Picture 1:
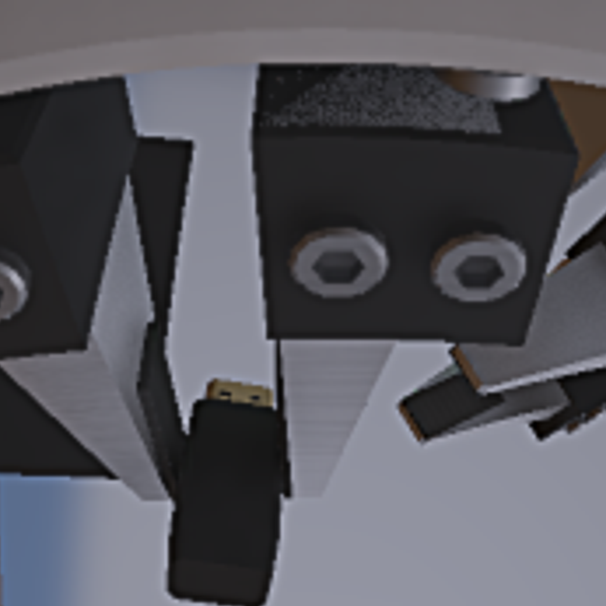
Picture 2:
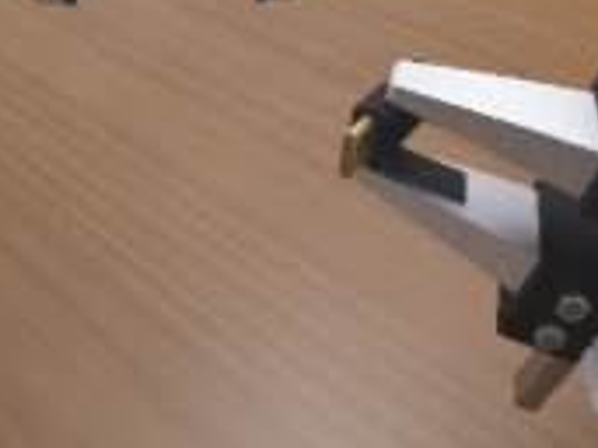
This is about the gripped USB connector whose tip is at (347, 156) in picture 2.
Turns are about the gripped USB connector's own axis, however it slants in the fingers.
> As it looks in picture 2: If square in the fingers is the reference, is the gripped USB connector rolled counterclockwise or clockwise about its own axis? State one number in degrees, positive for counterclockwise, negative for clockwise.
13.1
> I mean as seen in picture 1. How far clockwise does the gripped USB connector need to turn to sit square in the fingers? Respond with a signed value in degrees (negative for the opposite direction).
-13.1
